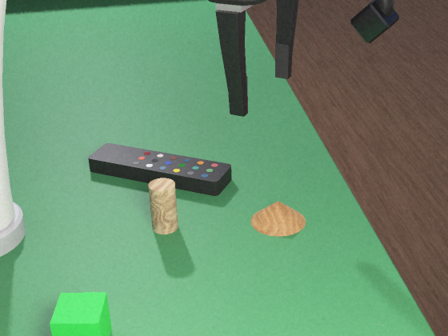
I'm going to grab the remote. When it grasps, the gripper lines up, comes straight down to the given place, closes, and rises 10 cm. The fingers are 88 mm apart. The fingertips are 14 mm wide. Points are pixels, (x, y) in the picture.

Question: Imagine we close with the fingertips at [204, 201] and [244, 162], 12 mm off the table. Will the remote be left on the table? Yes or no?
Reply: Yes
